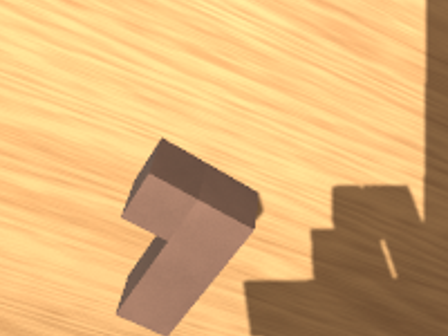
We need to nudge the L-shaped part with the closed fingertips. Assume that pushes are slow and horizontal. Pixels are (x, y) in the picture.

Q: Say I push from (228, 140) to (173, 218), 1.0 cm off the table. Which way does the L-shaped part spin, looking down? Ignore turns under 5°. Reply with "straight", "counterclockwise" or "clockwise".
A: counterclockwise
